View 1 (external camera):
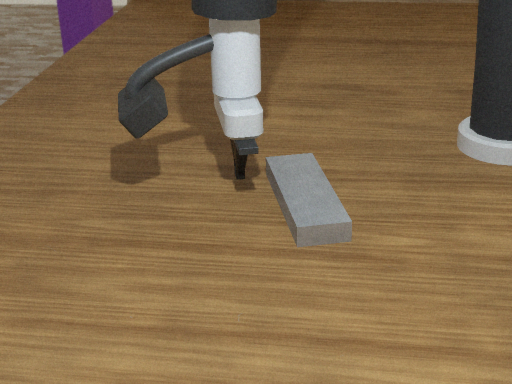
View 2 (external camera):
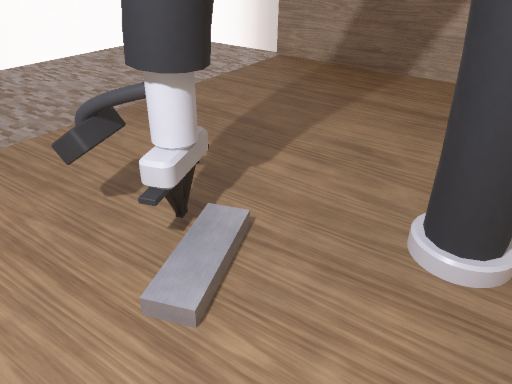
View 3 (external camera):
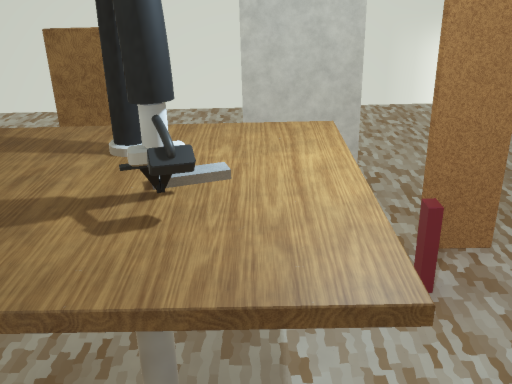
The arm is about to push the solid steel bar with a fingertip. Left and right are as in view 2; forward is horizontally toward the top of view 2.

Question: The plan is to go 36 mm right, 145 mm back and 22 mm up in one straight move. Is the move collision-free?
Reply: No.
